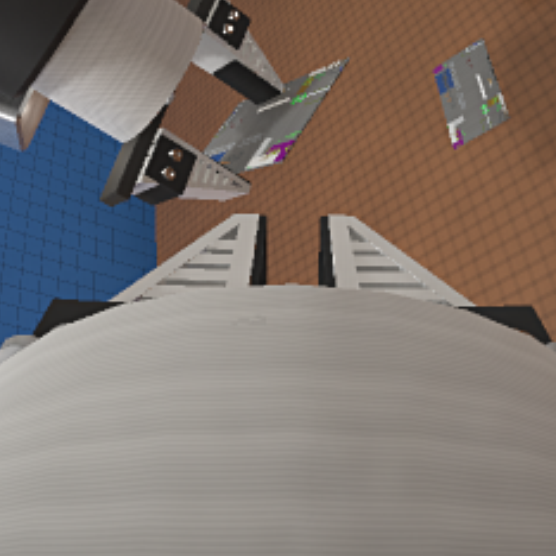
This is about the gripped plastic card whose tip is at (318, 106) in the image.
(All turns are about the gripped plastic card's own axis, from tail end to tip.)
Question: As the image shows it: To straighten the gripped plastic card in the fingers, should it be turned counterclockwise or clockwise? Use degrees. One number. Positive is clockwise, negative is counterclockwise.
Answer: -12.5
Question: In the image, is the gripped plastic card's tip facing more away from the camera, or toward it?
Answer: toward
